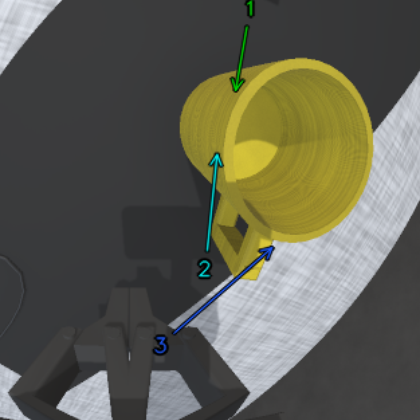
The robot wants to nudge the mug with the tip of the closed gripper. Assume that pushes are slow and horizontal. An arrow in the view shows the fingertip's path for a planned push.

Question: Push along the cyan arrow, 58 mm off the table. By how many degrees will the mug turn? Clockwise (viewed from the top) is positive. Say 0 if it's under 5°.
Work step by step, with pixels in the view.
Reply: The push goes from [207, 250] to [217, 154].
In the view, it goes mostly up.
The center of mass is at [255, 149]. Projected to the push's height, it's at [277, 158].
The push's line passes left of the center of mass.
Pushing up, left of the center of mass, turns it clockwise.
Answer: 19
